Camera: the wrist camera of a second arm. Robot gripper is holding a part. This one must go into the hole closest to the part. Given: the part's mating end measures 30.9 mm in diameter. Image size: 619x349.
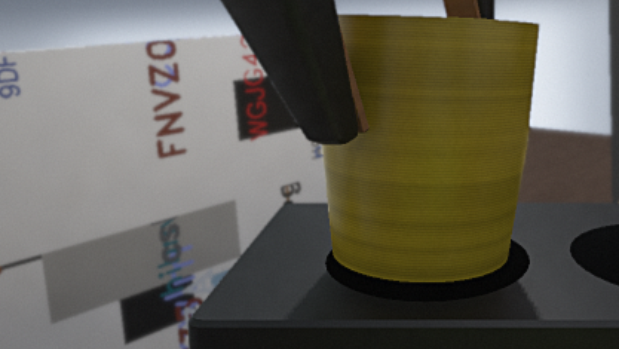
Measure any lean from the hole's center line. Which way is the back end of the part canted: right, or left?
It's canted right.
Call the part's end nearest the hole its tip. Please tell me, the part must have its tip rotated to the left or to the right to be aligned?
To the right.
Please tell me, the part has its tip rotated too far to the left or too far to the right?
Too far to the left.
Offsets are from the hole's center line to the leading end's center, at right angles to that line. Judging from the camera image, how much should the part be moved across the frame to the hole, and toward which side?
1.1 mm toward the right
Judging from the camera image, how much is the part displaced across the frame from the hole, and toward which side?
1.1 mm toward the left
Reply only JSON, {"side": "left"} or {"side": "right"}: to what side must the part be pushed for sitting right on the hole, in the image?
{"side": "right"}
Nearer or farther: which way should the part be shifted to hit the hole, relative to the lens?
Farther
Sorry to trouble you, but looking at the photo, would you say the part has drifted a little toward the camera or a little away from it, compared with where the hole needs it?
toward
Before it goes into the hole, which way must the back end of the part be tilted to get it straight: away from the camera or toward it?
The back end must be tilted 3° toward the camera.
